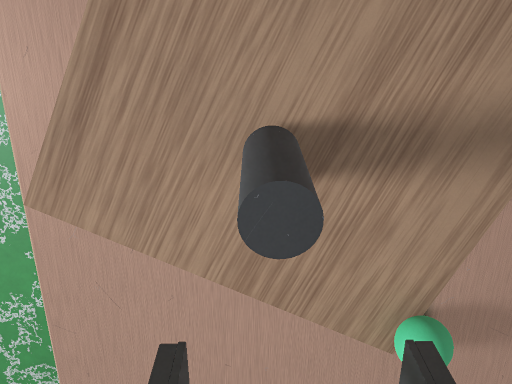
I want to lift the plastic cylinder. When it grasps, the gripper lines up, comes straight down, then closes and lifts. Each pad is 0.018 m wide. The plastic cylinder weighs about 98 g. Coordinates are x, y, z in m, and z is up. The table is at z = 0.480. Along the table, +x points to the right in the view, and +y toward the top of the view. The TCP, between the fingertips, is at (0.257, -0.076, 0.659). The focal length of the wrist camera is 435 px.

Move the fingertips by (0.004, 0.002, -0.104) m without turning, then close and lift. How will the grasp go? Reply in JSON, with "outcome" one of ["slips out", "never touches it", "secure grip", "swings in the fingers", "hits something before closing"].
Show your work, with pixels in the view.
Open fingertips: (226, 203) and (341, 202)
Their height above the table: 0.075 m
Way in: clear.
The fingers overlap it by 0.026 m from their tips.
Width at the pads: 0.037 m
Once gripped, the pads press on it head-on.
Weight: about 98 g
Center of mass: (275, 180), 0.003 m horizontally from the middle of where it's gripped
The pads can hold that.
Answer: {"outcome": "secure grip"}
